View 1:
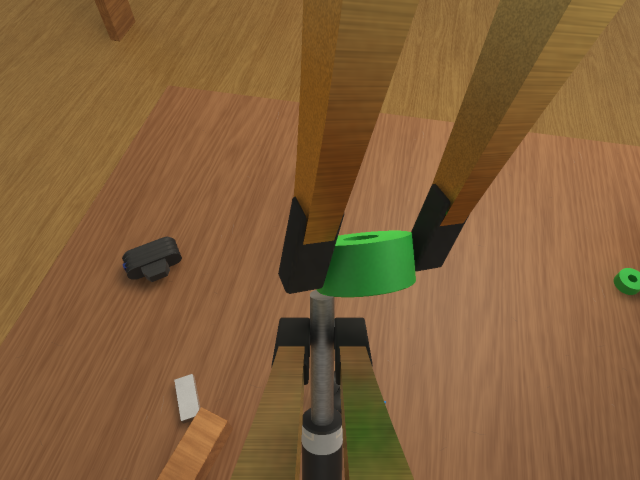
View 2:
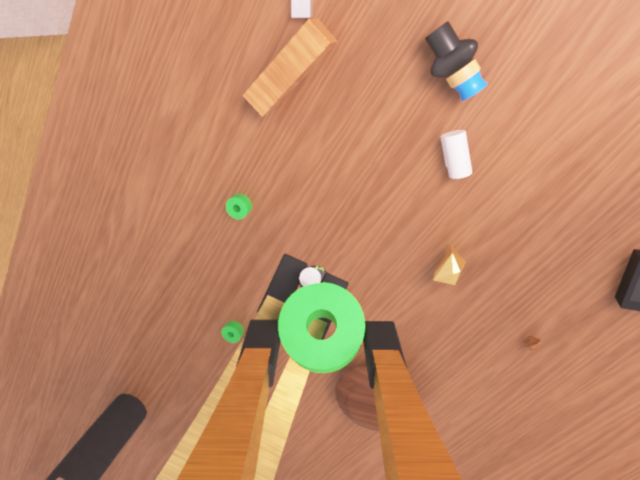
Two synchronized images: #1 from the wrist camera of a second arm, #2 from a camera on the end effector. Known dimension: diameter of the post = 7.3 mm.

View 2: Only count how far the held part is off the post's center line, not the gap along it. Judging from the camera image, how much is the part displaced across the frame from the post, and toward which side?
4.4 mm toward the right

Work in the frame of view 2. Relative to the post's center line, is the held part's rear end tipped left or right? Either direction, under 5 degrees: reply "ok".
ok

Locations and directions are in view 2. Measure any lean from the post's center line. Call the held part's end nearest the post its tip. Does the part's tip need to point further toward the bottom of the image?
No

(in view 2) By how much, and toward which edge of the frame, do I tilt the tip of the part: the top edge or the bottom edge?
15° toward the top edge

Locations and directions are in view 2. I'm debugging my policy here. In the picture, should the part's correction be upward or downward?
Upward

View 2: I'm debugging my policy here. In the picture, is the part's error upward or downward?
Downward
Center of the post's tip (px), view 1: (322, 294)
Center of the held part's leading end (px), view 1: (365, 285)
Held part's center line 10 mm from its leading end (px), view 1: (361, 246)
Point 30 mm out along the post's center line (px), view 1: (322, 195)
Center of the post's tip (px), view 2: (310, 278)
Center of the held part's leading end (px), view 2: (322, 331)
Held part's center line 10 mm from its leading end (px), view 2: (321, 325)
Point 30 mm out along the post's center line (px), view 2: (305, 275)
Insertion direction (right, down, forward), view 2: [0.02, 0.12, 0.99]
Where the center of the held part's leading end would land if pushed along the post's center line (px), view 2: (322, 329)
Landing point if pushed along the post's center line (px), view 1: (364, 318)

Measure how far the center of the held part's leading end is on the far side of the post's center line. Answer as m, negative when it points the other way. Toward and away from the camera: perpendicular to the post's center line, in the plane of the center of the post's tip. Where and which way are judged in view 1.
-0.0135

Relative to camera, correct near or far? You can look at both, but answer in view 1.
Far
